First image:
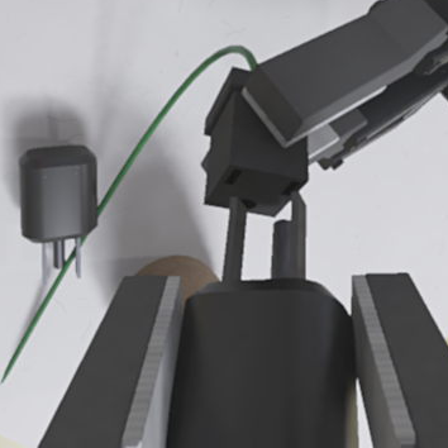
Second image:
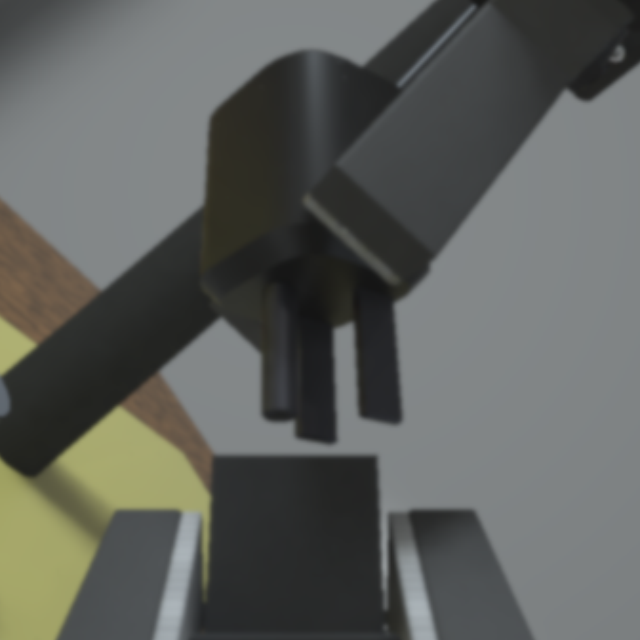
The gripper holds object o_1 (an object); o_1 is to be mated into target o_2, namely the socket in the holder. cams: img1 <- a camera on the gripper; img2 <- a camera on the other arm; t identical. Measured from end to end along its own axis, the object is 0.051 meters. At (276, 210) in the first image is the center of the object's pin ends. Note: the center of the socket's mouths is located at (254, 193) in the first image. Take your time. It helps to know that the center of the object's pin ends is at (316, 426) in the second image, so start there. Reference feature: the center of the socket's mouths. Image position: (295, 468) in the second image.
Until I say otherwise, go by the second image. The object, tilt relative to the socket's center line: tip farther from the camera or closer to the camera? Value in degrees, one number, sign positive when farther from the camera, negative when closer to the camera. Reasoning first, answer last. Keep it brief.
Tip at (316, 426)
50 mm back along its center line: (309, 108)
If it were straight, that would be at (312, 100)
The difference has a component of 7.0 px farther from the camera
At about 3.64 px/mm, that's 7.0 / 3.64 = 1.9 mm
Its tail end leans asin(1.9 / 50) = 2° that way, so its tip points closer to the camera
Answer: -2

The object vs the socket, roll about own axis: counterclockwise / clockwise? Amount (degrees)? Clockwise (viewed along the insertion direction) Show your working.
Across its tip, its midline runs from (264, 415) to (365, 435)
Matched to the socket, that would run from (252, 426) to (381, 425)
So it's rolled about 38° counterclockwise
Answer: 38° counterclockwise

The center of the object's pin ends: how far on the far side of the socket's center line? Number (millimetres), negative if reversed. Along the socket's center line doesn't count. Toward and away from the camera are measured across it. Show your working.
The second image: tip at (316, 426), socket at (295, 468)
The first image: tip at (276, 210), socket at (254, 193)
Let g be the gap along the axis, d the offset away from the second image's camera, and s the offset to the right in the second image
s ≈ 2.8 mm
In the second image it looks 5.1 mm out along the axis: 0.99 g - 0.17 d = 5.1
In the first image it looks 4.8 mm across the axis (right is positive): -0.94 d + 0.33 s = 4.8
Solving: g = 4.4 mm, d = -4.1 mm
Answer: -4.1

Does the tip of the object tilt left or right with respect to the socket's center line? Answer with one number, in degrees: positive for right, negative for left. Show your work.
Tip at (316, 426)
50 mm back along its center line: (309, 108)
If it were straight, that would be at (312, 100)
The difference has a component of 3.1 px left
At about 6.38 px/mm, that's 3.1 / 6.38 = 0.5 mm
Its tail end leans asin(0.5 / 50) = 1° that way, so its tip points right
Answer: +1

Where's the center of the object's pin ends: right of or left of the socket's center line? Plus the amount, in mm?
2.8 mm right

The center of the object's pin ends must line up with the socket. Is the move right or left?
left
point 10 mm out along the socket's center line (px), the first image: (252, 238)
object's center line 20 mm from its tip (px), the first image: (270, 311)
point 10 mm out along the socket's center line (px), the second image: (295, 390)
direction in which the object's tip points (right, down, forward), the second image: [0.01, 0.86, -0.51]
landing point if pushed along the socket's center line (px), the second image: (317, 462)
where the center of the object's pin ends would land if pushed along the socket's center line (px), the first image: (276, 191)

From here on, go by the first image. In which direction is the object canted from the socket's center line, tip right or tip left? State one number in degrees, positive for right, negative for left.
+2

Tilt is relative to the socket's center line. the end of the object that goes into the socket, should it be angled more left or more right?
left
